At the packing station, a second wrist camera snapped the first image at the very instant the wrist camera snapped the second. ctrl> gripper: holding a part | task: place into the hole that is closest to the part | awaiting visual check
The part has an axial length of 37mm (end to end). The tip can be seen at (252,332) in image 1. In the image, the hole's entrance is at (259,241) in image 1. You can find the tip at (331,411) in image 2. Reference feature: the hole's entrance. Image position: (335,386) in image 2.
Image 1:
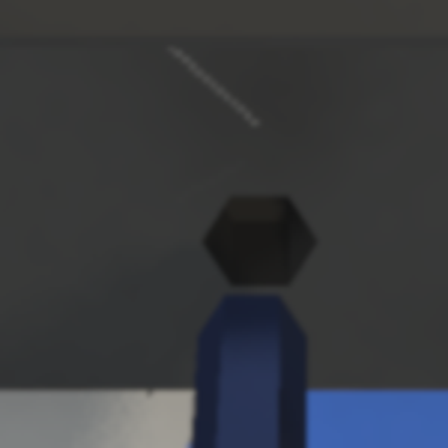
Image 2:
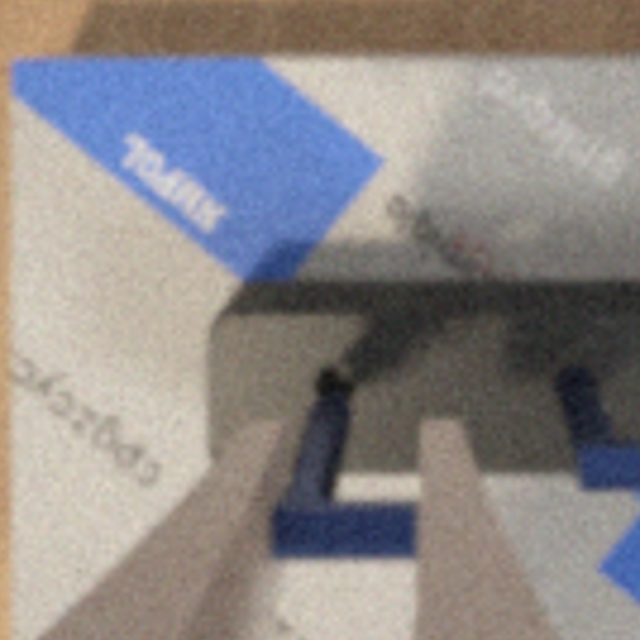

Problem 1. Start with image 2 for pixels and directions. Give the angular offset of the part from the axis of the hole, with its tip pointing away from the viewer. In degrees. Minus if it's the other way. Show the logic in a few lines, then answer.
If it were straight, the part would be seen about 20° from end-on
It's seen about 20° from end-on
Its rear end leans 20 - 20 = 0°
Answer: 0

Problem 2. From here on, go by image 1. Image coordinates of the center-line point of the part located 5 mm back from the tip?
(250,390)

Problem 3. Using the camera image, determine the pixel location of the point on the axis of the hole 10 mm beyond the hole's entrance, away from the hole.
(257,346)

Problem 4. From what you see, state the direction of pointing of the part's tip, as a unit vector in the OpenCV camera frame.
[0.00, -0.29, 0.96]

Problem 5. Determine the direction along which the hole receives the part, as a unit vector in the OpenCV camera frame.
[0.00, -0.29, 0.96]

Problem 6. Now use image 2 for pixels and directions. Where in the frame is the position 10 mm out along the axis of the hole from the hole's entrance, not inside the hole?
(328,411)

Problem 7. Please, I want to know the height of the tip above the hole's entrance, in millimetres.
9.1 mm

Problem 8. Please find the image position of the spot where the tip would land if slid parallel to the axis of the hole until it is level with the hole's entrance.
(337,387)

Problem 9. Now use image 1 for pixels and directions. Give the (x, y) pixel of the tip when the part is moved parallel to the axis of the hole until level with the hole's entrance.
(255,237)

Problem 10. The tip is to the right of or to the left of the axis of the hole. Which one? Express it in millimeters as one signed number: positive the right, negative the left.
-0.3
